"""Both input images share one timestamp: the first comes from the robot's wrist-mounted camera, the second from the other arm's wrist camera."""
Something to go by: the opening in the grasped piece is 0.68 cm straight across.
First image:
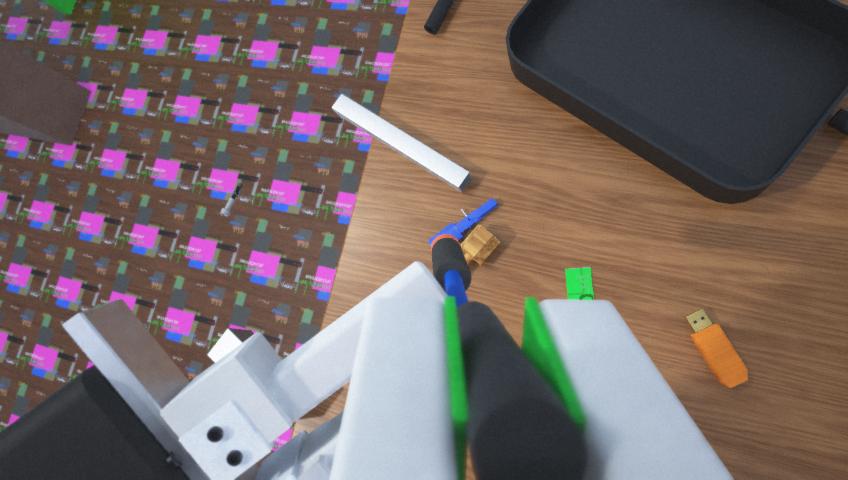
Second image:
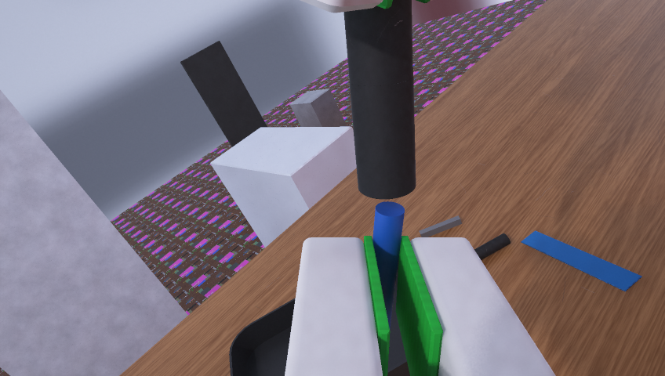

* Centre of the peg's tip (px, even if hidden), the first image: (464, 329)
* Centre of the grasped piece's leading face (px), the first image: (473, 325)
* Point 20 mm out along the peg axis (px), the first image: (471, 357)
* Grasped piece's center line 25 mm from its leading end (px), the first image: (481, 345)
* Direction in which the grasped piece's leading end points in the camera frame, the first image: [0.02, -0.01, 1.00]
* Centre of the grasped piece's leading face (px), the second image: (386, 187)
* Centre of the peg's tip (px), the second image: (390, 208)
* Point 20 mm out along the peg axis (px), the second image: (399, 120)
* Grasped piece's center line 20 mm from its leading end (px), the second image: (382, 95)
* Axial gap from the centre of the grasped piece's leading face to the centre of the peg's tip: 4 mm
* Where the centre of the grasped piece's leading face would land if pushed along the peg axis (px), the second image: (385, 202)
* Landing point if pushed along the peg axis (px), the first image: (471, 321)

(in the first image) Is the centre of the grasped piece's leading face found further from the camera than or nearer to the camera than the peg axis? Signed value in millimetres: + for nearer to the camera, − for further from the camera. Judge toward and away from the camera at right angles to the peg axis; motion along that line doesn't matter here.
2

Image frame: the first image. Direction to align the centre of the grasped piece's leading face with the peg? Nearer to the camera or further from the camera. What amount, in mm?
Further, 2 mm

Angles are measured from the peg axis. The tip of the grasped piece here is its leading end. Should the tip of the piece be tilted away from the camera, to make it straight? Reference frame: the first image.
No

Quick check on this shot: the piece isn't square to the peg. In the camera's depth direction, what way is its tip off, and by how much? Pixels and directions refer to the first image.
Away from the camera, 8°
